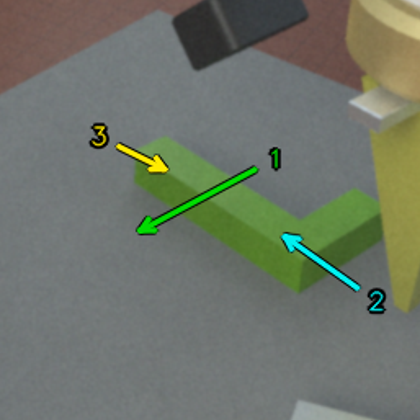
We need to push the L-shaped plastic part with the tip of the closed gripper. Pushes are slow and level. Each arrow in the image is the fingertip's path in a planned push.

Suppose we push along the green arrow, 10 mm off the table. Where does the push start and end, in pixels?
From (255, 169) to (140, 230)

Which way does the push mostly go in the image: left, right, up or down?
left

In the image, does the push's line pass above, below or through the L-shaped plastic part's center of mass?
Above it

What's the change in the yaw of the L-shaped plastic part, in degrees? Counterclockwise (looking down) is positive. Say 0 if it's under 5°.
48
